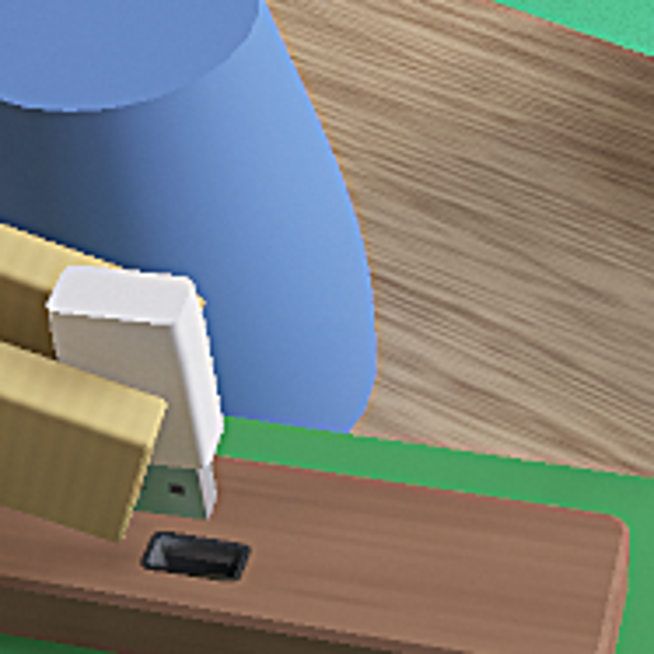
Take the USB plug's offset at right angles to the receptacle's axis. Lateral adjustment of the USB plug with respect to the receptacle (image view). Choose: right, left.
Right

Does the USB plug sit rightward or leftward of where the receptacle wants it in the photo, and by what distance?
Leftward, 2 mm

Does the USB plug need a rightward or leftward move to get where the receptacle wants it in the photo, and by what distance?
Rightward, 2 mm

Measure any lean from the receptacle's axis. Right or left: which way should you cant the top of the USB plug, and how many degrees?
Left, 2 degrees
